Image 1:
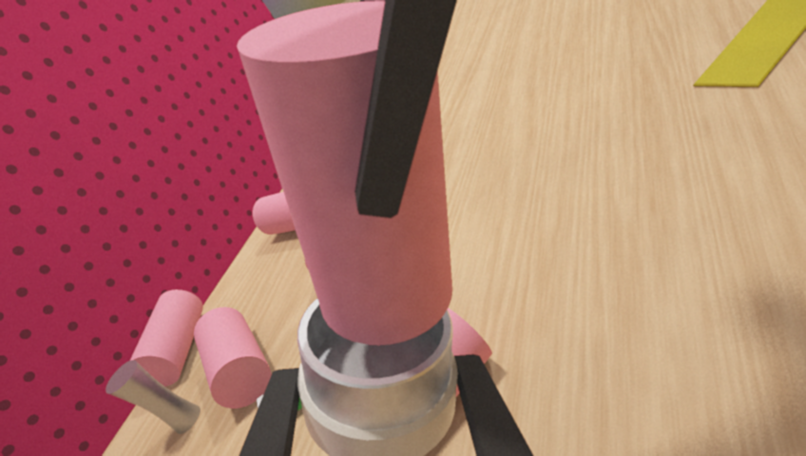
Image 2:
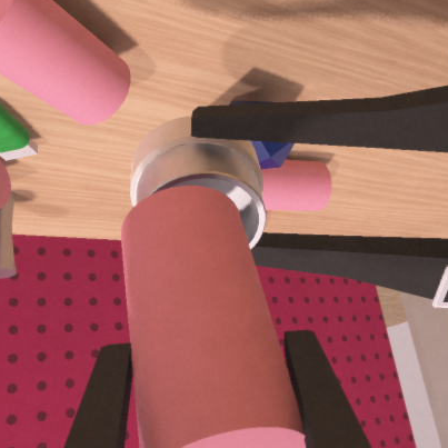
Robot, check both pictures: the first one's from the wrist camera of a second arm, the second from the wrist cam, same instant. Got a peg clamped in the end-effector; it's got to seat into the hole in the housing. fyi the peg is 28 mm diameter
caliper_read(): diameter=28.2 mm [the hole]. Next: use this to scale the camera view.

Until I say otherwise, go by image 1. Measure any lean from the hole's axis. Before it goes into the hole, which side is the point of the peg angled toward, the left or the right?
It's angled toward the right.

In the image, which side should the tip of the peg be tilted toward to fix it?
Left

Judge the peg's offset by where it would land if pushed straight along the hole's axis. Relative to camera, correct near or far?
Near

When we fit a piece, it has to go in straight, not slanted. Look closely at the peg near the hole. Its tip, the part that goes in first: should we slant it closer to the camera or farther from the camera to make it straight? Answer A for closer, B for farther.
A

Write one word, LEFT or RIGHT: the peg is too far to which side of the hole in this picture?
RIGHT
